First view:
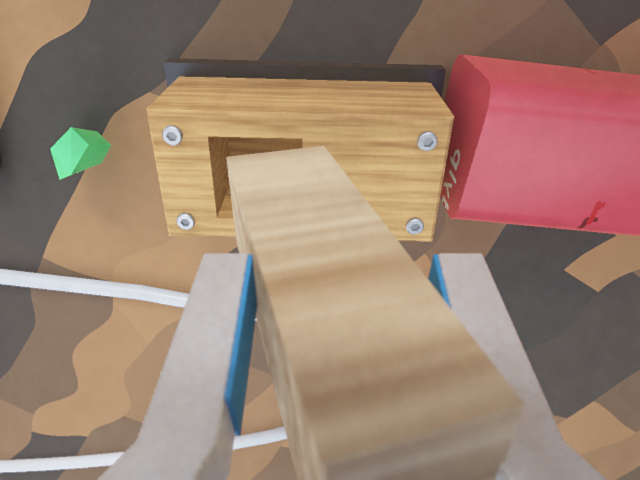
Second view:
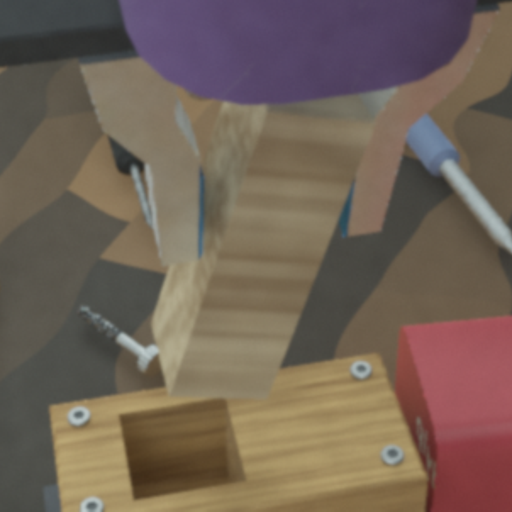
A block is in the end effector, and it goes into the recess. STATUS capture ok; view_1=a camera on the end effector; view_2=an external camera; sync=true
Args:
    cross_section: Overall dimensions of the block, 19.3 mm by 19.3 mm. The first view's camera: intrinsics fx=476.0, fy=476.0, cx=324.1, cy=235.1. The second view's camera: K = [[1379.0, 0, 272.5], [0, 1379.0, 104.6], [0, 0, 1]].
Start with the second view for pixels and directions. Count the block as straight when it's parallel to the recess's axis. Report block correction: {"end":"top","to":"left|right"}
{"end":"top","to":"left"}
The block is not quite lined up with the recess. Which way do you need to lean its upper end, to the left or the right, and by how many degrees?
To the left, 16°
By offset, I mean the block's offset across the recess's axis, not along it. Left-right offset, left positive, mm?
-5.8 mm
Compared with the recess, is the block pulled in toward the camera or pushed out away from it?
Pushed out
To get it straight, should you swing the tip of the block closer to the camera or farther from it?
farther
